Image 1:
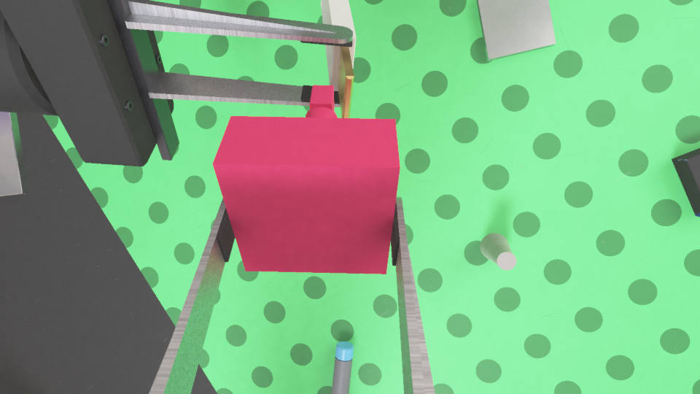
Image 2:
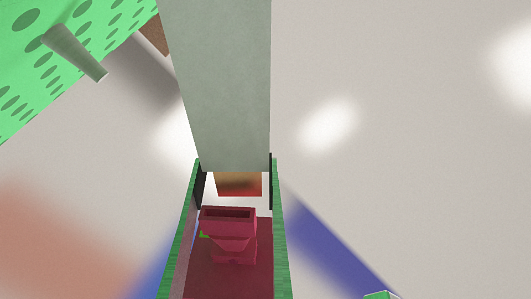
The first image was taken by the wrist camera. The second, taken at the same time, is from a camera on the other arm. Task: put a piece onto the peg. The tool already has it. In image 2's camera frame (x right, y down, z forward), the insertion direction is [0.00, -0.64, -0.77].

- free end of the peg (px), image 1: [347, 99]
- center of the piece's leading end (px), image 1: [324, 112]
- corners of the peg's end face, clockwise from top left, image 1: [347, 78], [352, 79], [347, 118], [344, 118]
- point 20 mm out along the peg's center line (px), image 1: [352, 127]
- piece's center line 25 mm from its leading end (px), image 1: [320, 146]
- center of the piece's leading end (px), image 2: [226, 213]
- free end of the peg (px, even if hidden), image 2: [240, 194]
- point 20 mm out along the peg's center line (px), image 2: [242, 211]
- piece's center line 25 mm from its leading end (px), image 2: [232, 237]
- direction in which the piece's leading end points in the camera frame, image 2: [-0.04, -0.73, -0.69]
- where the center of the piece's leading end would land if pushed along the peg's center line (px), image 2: [226, 212]
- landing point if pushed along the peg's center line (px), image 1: [324, 111]
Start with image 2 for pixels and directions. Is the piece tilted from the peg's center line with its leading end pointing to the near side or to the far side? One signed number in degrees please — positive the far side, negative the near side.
7
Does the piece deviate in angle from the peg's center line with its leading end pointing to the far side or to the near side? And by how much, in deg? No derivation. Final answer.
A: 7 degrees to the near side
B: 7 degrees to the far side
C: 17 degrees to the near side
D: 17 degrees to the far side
B
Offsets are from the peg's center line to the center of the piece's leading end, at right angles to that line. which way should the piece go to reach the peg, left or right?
right
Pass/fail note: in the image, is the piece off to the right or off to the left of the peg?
Off to the left
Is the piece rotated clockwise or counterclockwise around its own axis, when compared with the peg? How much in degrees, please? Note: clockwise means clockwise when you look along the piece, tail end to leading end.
4 degrees counterclockwise
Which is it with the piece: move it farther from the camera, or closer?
Move it farther from the camera, 9.2 mm.
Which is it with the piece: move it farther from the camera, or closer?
Move it farther from the camera, 9.2 mm.
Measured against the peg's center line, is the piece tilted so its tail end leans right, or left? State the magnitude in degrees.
1 degree right
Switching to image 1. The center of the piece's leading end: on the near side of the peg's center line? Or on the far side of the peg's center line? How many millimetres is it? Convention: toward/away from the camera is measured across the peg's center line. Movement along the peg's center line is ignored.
5.0 mm to the far side
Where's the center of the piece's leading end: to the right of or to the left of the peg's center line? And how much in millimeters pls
11.8 mm left
